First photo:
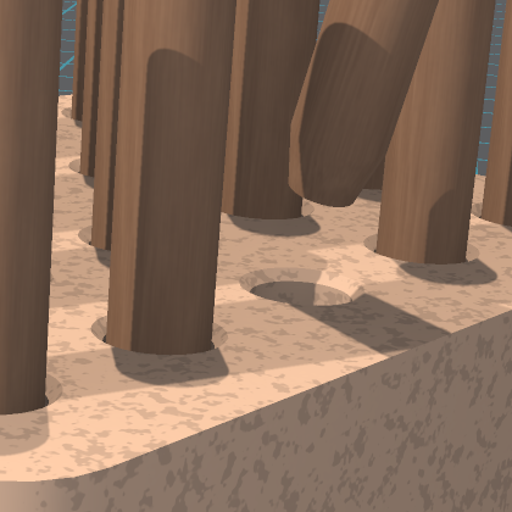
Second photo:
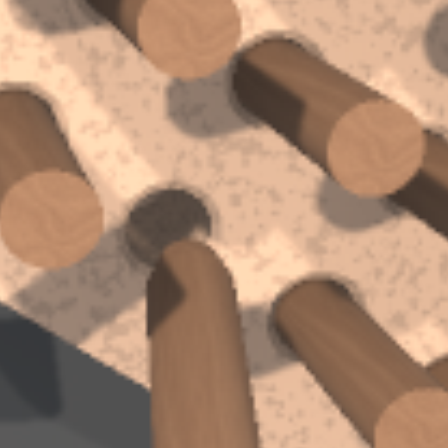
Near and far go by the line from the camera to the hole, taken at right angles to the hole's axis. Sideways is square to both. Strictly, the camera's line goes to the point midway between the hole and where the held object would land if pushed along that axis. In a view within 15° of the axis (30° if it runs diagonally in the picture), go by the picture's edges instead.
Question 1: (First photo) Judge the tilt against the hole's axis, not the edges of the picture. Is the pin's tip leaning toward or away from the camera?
It's leaning away from the camera.
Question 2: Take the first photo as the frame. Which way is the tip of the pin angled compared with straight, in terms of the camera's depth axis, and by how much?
Away from the camera, 8°
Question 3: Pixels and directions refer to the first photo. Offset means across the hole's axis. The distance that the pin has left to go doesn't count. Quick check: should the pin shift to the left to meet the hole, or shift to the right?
It should shift to the left.
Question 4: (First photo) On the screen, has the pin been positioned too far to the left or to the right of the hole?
It has been positioned too far to the right.
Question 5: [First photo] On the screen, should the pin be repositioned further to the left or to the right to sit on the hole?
It should be repositioned further to the left.
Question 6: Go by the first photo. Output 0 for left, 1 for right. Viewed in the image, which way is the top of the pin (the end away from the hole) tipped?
1
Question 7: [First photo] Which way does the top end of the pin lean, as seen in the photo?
Right
